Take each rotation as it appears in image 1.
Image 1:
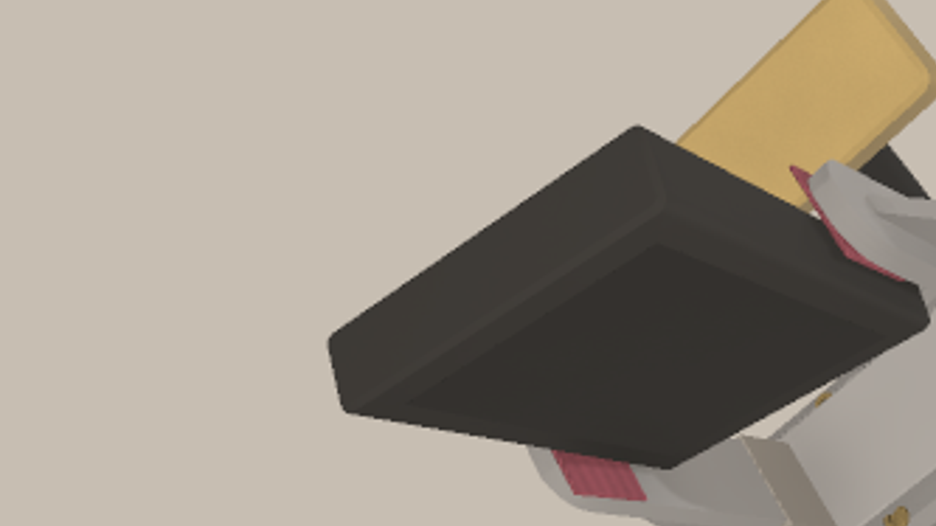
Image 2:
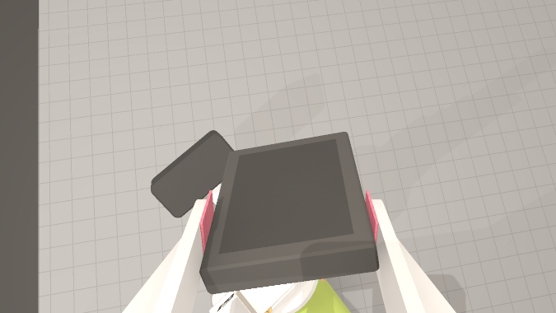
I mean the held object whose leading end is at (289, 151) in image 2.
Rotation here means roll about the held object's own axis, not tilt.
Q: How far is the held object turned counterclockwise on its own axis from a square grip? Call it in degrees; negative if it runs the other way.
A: -12

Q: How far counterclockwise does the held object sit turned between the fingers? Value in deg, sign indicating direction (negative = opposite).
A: -12
